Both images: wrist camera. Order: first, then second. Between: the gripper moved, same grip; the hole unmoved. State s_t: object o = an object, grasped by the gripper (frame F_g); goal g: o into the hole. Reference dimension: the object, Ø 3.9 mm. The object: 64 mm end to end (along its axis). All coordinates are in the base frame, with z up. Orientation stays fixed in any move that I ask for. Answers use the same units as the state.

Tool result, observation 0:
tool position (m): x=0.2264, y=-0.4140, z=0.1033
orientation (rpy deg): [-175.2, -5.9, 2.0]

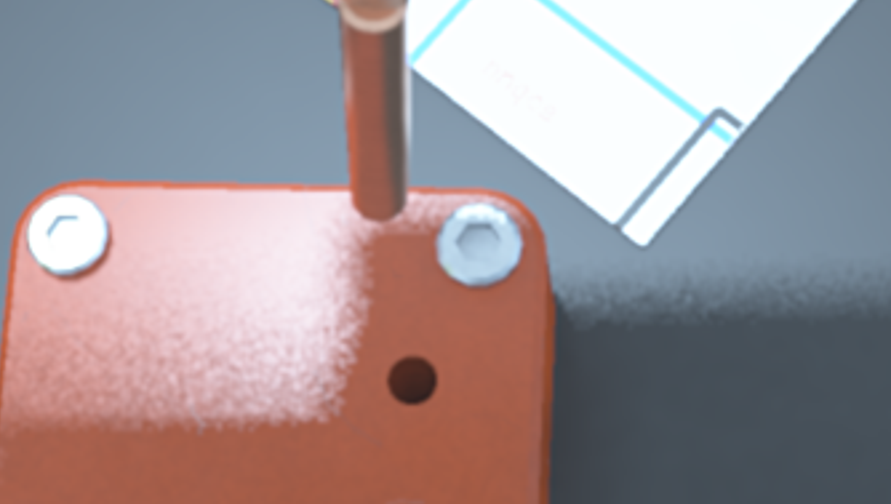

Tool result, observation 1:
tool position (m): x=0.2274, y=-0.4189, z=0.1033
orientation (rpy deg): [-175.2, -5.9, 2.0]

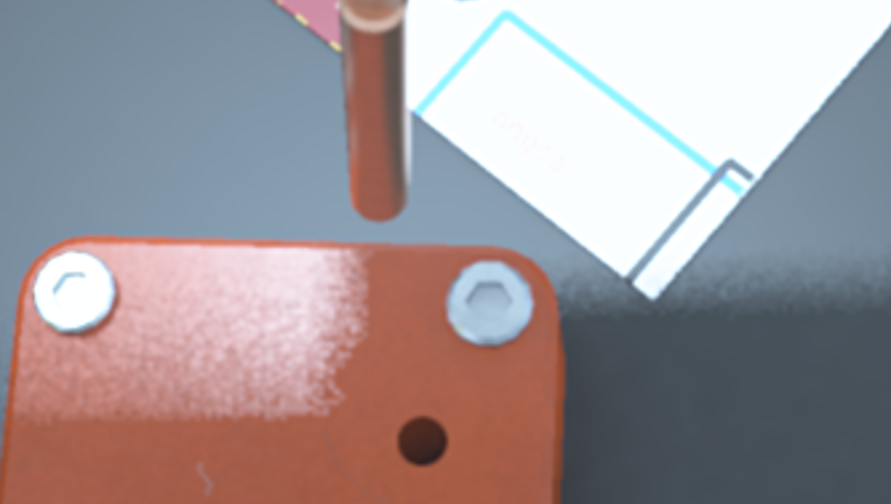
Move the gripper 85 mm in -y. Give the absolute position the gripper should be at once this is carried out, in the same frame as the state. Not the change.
x=0.2274, y=-0.5039, z=0.1033
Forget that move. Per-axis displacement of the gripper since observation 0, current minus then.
x=0.0010, y=-0.0049, z=0.0000
